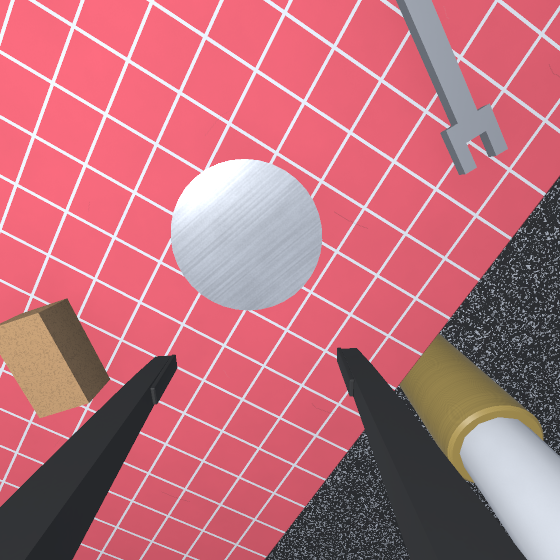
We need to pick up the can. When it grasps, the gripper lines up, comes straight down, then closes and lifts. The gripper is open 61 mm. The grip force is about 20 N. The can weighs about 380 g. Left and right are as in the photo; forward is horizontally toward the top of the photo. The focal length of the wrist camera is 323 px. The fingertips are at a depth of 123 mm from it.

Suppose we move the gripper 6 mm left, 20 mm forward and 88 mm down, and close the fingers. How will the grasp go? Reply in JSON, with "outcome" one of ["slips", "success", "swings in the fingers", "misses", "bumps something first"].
{"outcome": "bumps something first"}

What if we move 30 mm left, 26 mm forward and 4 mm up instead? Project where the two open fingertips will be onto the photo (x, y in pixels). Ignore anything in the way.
(79, 299) and (255, 292)

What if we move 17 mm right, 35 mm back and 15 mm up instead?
(218, 466) and (385, 459)
